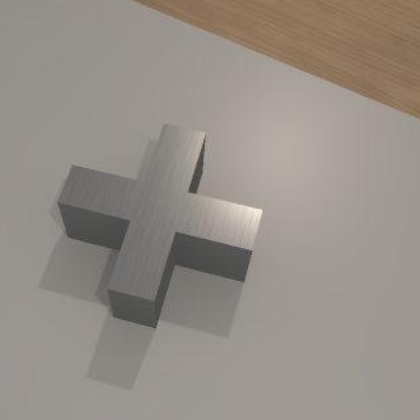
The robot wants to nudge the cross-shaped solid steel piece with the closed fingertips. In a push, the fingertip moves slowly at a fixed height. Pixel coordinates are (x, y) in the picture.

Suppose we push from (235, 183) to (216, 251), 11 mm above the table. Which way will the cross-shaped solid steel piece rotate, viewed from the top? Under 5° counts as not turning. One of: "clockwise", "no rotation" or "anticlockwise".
clockwise
